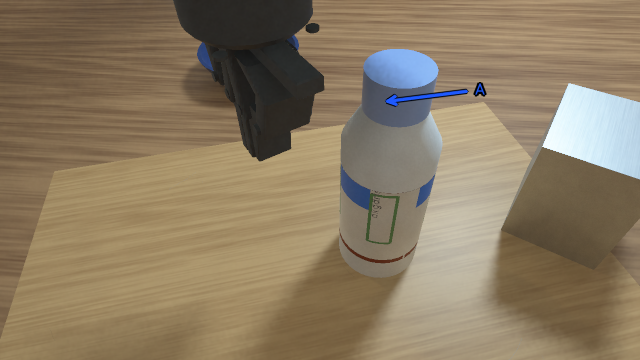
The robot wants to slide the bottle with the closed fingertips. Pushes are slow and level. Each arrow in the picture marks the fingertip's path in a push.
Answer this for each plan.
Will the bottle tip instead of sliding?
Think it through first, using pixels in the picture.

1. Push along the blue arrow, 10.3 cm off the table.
Center of mass: [384, 185]
Path: [466, 91] to [387, 101]
The push is 10.3 cm up, and the edge of the base is 2.2 cm past the center of mass.
Tipping takes table friction over about 0.2, and most tables have more.
Answer: Yes.
